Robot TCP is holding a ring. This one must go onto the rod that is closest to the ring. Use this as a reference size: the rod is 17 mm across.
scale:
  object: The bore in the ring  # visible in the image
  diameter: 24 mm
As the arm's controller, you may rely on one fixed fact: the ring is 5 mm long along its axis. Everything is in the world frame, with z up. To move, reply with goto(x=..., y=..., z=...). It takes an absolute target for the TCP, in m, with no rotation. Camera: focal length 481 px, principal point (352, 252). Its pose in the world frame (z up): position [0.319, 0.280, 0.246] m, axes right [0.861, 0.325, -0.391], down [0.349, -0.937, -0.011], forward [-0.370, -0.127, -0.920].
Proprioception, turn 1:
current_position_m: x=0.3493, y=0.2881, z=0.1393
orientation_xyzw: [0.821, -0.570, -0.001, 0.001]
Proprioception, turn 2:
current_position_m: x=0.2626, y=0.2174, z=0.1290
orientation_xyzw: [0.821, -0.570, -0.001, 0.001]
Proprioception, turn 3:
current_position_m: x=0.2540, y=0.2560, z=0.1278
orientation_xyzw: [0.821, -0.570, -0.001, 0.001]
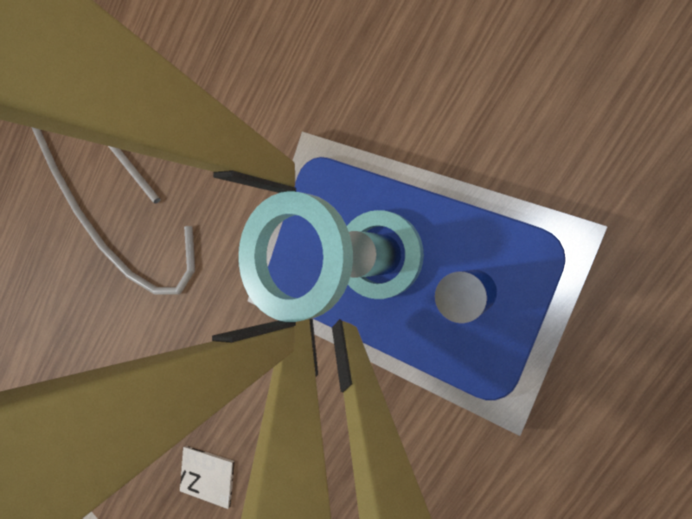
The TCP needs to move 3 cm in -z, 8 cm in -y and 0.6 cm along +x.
goto(x=0.2600, y=0.1760, z=0.0978)

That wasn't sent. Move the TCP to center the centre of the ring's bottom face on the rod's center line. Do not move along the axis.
goto(x=0.2543, y=0.2571, z=0.1278)
